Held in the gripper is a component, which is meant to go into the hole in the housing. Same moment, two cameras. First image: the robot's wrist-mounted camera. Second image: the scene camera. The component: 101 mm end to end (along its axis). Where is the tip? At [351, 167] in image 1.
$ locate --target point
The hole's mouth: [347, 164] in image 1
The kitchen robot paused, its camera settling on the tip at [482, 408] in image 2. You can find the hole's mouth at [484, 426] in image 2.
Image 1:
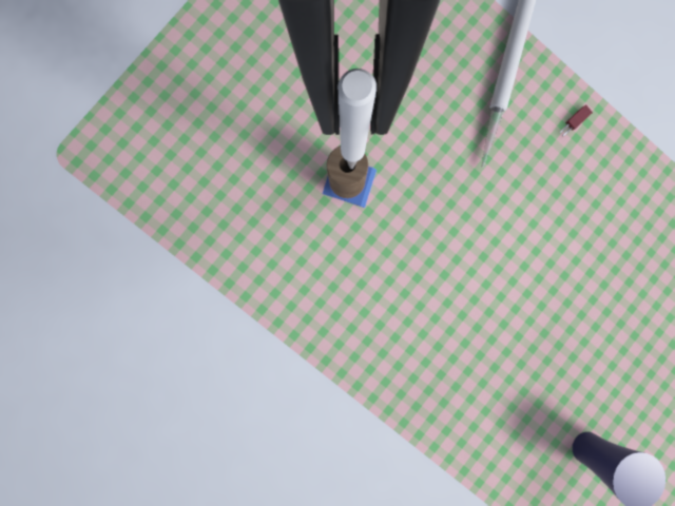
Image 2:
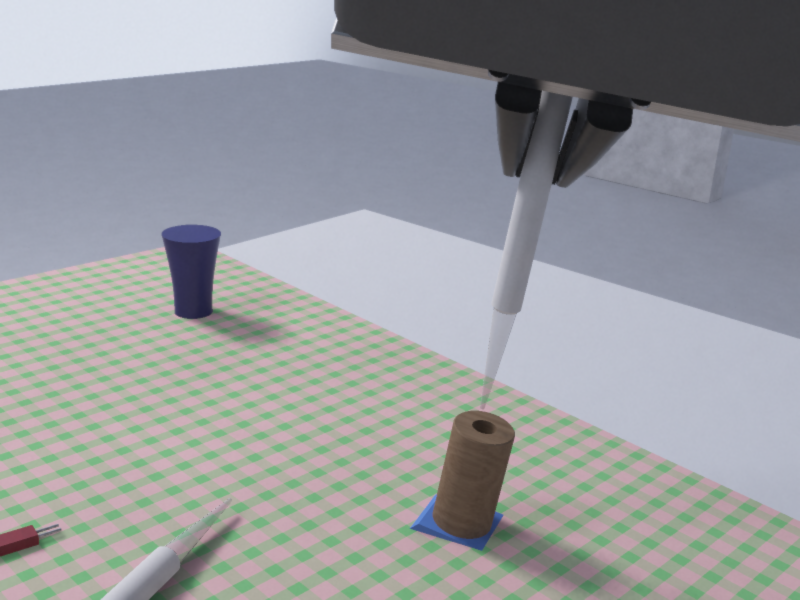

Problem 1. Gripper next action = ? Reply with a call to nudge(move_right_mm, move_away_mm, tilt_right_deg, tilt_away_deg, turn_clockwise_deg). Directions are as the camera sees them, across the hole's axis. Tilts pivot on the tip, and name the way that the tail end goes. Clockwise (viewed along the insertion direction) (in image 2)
nudge(2.1, -2.3, 0, -3, 0)
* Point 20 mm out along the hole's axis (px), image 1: [347, 153]
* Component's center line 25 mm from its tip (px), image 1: [352, 155]
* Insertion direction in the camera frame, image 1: [0.02, 0.05, 1.00]
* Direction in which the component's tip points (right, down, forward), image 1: [0.02, 0.00, 1.00]
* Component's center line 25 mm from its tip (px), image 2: [499, 335]
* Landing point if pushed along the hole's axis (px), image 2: [478, 421]
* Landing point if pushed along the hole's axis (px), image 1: [351, 169]
